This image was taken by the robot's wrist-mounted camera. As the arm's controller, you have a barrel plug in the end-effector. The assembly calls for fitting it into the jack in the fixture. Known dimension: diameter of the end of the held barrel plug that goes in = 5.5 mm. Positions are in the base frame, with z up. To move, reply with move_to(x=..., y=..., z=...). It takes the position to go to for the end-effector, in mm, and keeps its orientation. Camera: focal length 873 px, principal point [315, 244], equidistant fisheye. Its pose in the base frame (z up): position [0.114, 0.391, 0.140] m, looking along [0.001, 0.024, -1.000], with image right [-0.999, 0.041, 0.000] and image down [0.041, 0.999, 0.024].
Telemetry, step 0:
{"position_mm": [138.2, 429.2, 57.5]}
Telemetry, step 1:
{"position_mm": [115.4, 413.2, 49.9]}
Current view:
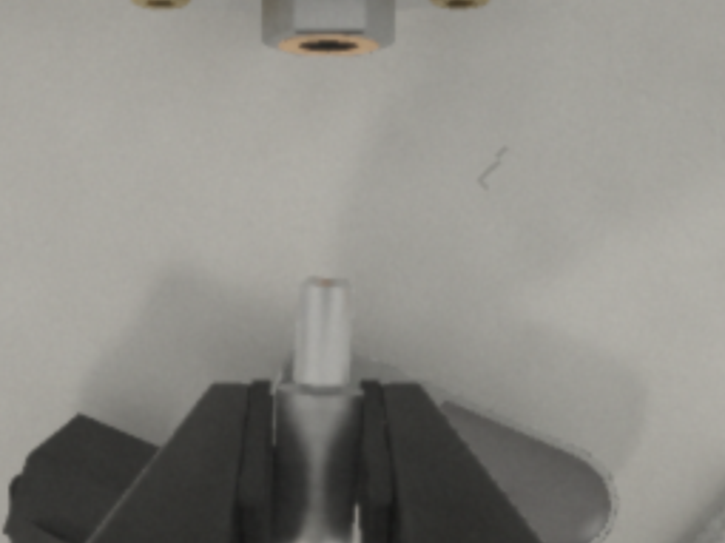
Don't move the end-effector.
move_to(x=115.4, y=413.2, z=49.9)
